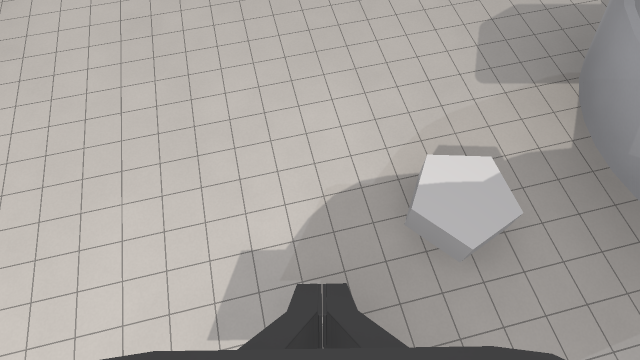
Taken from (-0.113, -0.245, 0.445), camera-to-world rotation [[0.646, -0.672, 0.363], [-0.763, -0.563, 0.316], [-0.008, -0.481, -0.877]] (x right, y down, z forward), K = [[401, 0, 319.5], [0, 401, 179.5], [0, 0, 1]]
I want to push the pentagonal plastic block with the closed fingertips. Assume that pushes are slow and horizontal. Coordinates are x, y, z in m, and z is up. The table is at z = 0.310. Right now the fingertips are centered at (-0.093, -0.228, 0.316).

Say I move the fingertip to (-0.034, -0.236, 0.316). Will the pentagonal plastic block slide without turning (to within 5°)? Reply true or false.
false

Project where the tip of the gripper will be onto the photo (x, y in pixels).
(445, 190)

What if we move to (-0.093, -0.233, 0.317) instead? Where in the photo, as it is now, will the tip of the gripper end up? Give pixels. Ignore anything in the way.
(333, 313)
